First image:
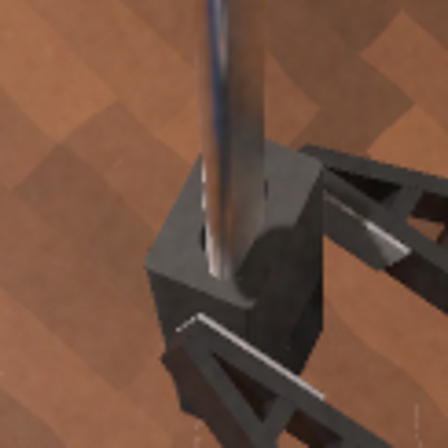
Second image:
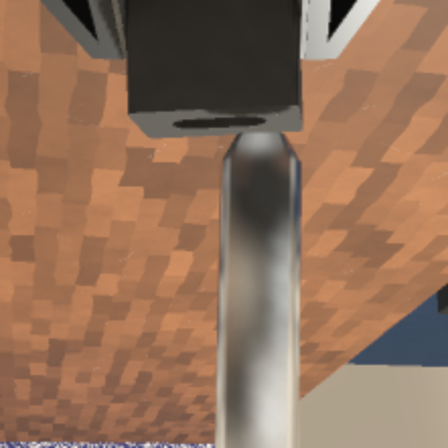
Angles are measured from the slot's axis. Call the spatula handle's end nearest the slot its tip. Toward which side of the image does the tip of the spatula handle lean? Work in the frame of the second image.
Right
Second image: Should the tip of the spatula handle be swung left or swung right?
It should be swung left.
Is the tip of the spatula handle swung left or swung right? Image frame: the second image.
It's swung right.
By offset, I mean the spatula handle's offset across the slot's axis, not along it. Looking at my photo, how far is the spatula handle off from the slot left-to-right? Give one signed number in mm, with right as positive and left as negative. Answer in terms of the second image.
+5.8 mm
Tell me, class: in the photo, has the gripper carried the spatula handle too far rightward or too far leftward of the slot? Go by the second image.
It has carried it too far rightward.
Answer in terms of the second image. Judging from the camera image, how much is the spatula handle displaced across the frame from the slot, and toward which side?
5.8 mm toward the right
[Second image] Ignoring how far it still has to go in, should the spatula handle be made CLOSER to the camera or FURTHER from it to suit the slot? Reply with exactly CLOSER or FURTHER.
FURTHER
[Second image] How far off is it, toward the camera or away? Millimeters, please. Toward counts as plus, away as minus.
+4.0 mm
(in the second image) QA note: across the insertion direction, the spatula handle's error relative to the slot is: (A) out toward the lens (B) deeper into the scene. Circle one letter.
A
